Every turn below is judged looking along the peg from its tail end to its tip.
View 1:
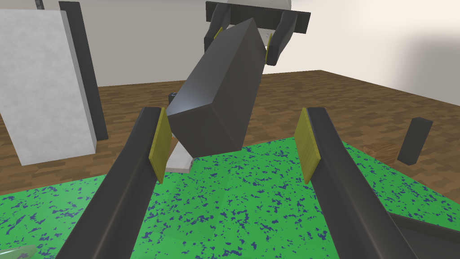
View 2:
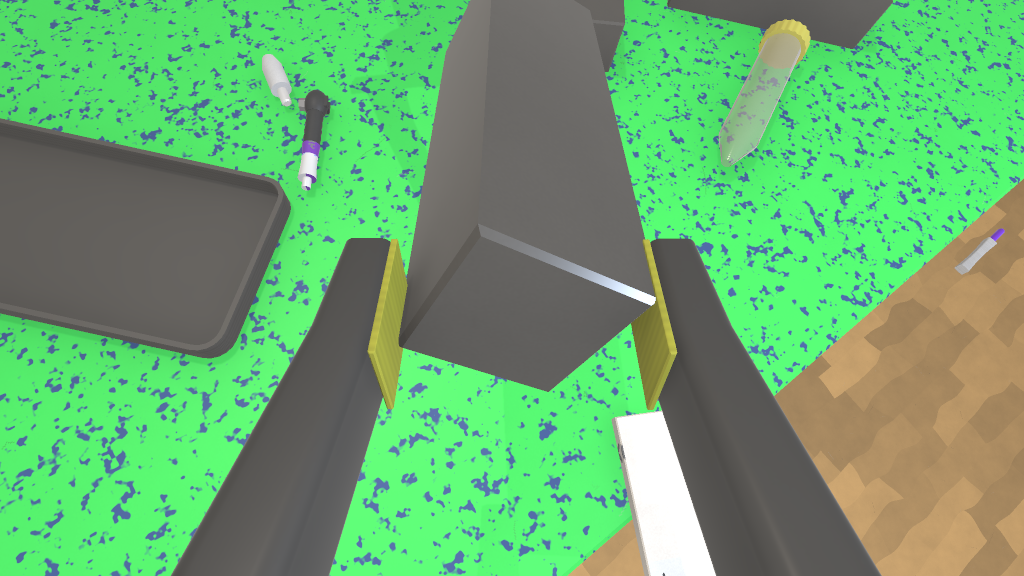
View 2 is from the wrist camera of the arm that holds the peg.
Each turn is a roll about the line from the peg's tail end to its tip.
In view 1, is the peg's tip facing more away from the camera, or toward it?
Toward
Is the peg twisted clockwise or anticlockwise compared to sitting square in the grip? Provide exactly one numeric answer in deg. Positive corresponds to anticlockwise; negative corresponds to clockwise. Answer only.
-29
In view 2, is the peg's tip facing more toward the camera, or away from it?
Away
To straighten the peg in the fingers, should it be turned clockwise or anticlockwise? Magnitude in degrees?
29° anticlockwise
